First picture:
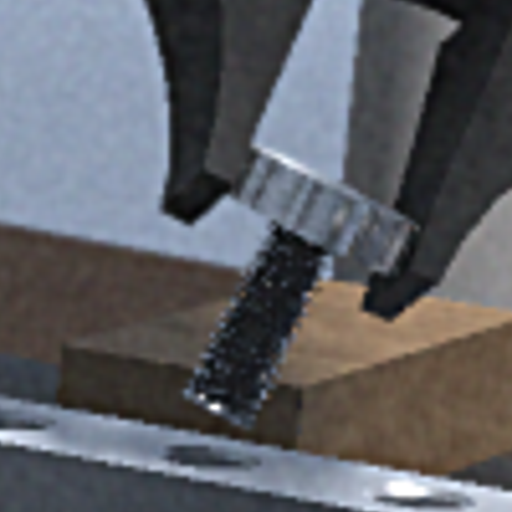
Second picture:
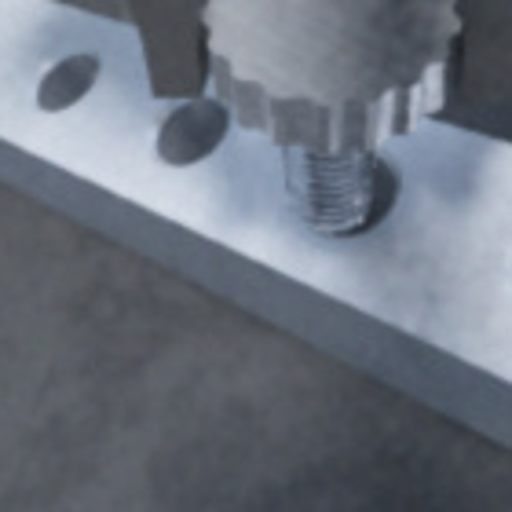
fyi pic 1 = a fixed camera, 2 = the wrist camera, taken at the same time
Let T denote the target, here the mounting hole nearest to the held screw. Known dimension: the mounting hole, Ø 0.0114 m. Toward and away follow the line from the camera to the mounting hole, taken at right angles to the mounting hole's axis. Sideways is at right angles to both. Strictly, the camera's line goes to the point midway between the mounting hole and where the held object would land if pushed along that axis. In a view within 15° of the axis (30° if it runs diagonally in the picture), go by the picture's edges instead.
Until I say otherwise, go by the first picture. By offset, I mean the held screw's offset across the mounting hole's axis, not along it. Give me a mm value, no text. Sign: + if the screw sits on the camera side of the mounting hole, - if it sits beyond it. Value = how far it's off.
5.0
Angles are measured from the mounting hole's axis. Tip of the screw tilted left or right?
Left
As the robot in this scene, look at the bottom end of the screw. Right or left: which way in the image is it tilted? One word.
left
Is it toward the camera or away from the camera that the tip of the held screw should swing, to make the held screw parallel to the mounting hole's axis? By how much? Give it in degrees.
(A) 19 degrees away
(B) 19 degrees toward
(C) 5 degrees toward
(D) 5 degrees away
D
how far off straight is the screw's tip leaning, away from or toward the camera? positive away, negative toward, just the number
-5°
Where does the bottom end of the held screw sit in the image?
[216, 410]
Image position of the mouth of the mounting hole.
[206, 457]
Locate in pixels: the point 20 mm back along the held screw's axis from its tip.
[290, 263]
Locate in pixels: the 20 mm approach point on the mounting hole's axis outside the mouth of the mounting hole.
[221, 297]
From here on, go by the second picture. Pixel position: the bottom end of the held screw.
[328, 197]
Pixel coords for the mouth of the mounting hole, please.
[349, 189]
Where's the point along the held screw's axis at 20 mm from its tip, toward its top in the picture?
[330, 81]
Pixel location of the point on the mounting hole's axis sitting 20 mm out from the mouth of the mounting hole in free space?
[285, 94]
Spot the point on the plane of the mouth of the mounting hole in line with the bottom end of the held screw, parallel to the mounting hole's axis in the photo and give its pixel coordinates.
[349, 226]
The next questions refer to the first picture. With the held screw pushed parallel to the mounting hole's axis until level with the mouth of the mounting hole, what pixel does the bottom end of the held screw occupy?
[211, 466]
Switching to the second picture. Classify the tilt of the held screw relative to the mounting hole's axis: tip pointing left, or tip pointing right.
left
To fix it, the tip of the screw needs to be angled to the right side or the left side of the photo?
It needs to be angled to the right side.
